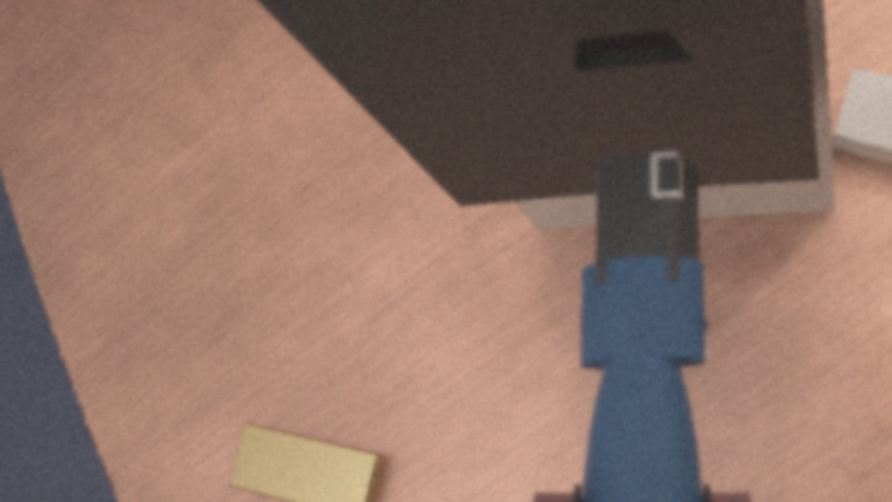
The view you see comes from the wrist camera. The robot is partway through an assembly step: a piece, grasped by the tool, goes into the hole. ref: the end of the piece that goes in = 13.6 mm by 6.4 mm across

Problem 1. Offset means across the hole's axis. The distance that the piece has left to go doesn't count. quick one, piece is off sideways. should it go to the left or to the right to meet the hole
to the left

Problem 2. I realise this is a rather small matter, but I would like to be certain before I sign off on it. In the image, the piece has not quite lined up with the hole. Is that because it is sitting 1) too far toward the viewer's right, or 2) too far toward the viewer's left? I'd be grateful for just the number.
1

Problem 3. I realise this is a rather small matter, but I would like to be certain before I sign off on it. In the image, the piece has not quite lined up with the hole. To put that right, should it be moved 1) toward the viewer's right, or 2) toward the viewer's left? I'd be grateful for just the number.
2

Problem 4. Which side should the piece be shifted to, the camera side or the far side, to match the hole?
The camera side, 8.1 mm.

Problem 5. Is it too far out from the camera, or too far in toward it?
Too far out from the camera, 8.1 mm.

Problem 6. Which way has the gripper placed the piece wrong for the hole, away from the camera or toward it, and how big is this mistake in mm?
Away from the camera, 8.1 mm.
